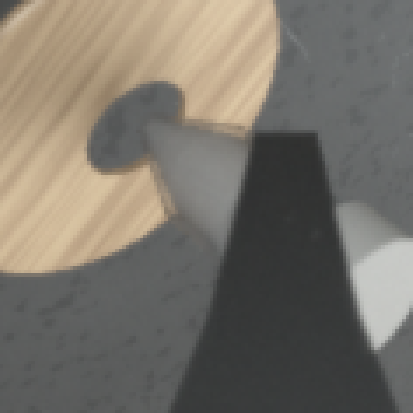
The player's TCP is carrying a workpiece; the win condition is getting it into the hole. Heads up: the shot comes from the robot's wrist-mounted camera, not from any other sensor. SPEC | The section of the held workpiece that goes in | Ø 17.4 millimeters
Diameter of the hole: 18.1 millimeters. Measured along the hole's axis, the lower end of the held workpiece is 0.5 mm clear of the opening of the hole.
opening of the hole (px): [137, 129]
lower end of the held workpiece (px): [150, 125]
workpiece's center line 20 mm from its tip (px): [230, 192]
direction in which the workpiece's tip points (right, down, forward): [-0.67, -0.52, 0.54]
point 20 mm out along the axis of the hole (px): [216, 212]
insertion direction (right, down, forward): [-0.65, -0.63, 0.43]
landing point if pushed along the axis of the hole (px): [148, 123]
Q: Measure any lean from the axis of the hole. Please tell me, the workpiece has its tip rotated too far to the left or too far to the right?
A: Too far to the left.
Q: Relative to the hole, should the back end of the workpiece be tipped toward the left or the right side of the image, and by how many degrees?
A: Toward the left side, 5 degrees
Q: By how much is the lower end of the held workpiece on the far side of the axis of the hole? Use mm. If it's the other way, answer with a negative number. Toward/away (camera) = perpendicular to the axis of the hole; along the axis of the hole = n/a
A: 0.8
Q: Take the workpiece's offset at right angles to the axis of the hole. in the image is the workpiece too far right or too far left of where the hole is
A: too far right
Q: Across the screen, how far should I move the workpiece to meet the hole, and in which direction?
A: 1.8 mm to the left
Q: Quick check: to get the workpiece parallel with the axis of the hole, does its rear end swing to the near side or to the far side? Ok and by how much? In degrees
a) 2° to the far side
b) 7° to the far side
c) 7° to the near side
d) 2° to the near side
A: b
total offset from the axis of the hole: 2.0 mm
